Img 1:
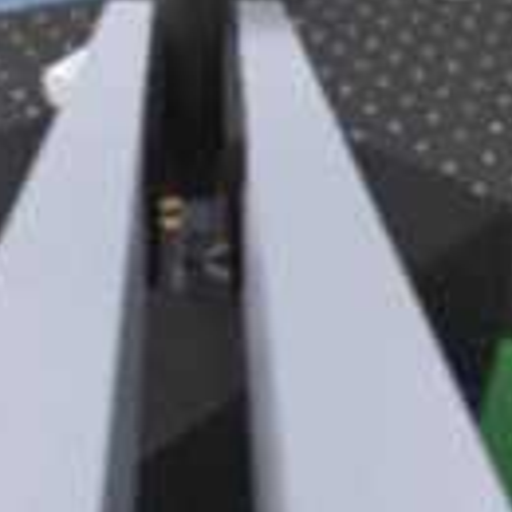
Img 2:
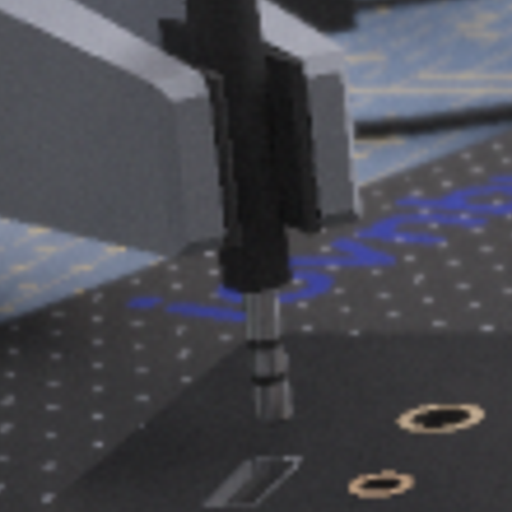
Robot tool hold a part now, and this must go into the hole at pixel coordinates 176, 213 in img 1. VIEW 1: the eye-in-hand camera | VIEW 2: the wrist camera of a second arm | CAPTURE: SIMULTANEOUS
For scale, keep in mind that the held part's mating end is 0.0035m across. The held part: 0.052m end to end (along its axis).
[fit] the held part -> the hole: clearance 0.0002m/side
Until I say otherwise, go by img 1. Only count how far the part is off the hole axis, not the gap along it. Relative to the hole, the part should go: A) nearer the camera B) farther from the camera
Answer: B

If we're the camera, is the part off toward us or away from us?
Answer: toward us

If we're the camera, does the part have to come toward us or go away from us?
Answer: away from us

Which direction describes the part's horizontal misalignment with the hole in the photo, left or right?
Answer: Right

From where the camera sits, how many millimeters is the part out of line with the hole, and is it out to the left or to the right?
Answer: 1.8 mm, to the right
